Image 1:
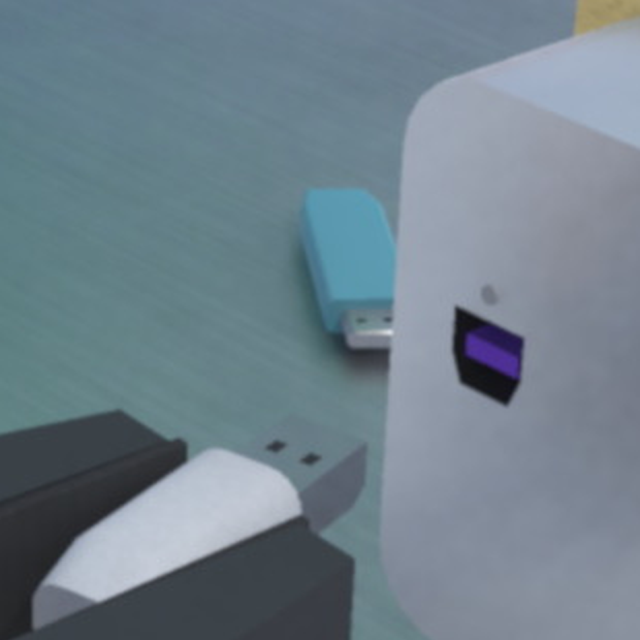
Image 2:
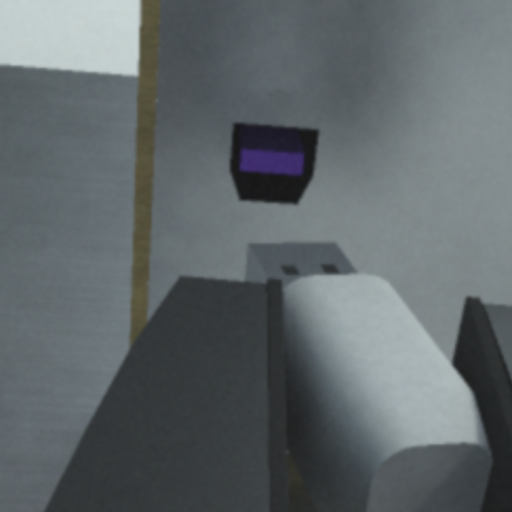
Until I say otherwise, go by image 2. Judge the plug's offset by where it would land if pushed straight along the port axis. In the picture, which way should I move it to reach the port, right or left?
right

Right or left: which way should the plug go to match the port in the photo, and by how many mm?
Right, 0.6 mm

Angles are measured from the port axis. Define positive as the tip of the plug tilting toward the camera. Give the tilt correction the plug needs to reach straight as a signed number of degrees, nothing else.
-3

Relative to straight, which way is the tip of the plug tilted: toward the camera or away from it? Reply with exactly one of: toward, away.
toward

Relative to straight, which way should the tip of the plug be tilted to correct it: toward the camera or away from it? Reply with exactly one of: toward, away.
away

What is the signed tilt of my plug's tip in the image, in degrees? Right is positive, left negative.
-11°

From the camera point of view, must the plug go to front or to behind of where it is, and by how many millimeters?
To front, 2.8 mm
